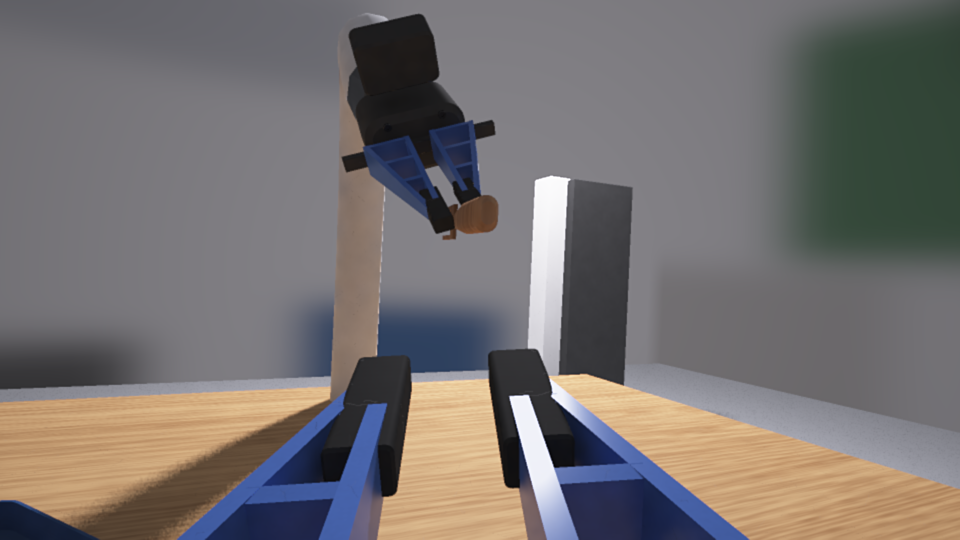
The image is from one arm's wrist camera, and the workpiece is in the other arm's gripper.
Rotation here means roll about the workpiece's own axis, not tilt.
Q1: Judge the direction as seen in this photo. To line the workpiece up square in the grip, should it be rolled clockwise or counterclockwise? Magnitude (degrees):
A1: Counterclockwise, 19°

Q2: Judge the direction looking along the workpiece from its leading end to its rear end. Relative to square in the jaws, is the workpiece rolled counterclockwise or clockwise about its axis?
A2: Clockwise

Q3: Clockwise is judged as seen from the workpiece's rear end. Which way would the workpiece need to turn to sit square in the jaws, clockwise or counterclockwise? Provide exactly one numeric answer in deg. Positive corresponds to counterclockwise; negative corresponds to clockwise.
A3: -19

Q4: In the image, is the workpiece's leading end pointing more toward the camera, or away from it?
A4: Toward
